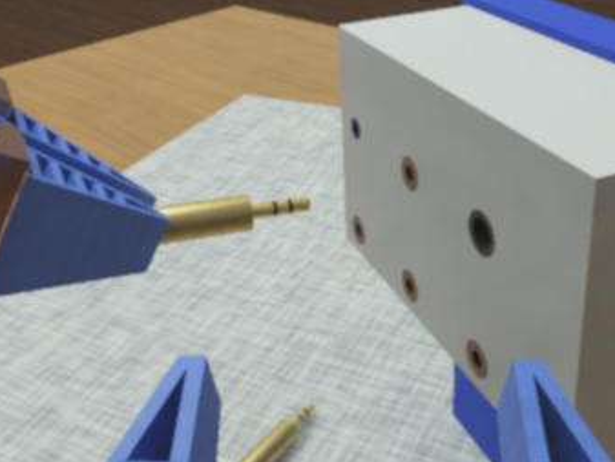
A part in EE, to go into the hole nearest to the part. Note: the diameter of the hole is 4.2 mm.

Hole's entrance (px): [409, 173]
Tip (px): [309, 203]
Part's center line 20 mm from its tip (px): [222, 216]
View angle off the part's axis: 75°
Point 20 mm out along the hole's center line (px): [332, 190]
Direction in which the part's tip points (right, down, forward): [0.96, -0.12, 0.27]
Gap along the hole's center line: 27.1 mm
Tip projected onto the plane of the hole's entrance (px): [415, 179]

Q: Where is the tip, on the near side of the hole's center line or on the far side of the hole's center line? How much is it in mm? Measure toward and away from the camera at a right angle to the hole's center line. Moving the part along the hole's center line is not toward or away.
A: 2.6 mm to the near side

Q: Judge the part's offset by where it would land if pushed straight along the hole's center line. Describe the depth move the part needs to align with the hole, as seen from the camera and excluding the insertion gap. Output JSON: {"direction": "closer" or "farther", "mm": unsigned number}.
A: {"direction": "farther", "mm": 2.6}

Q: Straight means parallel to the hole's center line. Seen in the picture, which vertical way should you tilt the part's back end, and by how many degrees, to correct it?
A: Down, 4°

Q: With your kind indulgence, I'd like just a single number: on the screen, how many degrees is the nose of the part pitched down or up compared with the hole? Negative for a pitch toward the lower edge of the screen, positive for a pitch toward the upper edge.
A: -4°

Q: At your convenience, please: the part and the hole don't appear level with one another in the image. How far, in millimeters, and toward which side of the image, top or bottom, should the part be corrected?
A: Toward the top, 1.7 mm

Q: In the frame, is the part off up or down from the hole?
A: down
